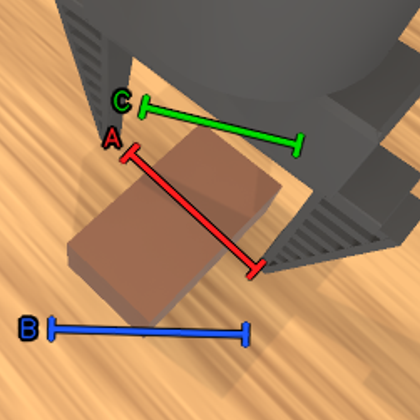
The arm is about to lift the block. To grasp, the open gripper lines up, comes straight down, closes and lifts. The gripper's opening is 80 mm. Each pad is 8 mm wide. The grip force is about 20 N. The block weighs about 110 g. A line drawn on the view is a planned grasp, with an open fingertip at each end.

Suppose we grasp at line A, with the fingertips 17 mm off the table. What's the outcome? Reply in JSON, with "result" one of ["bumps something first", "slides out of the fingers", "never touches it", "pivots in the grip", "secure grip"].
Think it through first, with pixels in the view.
Open fingertips: (129, 153) and (256, 269)
Way in: clear.
The fingers overlap it by 10 mm from their tips.
Width at the pads: 48 mm
Once gripped, the pads press on it head-on.
Weight: about 110 g
Center of mass: (173, 226), 11 mm horizontally from the middle of where it's gripped
The pads can hold that.
Answer: {"result": "secure grip"}
